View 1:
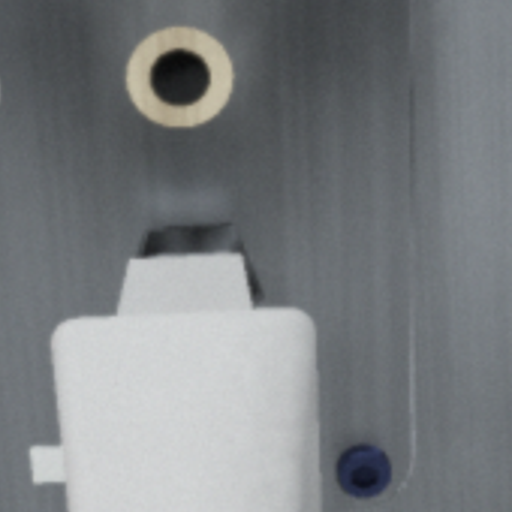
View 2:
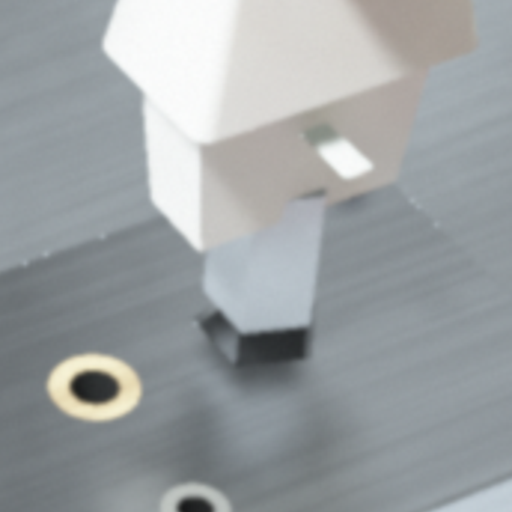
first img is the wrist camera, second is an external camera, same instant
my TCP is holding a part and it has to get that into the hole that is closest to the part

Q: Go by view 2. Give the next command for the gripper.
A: It's lined up and straight, so push it straight in.
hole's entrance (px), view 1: (192, 280)
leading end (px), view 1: (192, 300)
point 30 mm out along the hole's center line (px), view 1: (194, 440)
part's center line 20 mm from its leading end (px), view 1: (193, 405)
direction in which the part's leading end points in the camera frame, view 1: [0.01, -0.42, 0.91]
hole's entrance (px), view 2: (258, 326)
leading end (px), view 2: (262, 298)
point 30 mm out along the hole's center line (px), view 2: (281, 118)
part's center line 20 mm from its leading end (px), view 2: (277, 161)
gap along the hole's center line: 4 mm
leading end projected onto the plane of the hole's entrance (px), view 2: (259, 326)
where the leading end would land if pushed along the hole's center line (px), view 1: (192, 281)
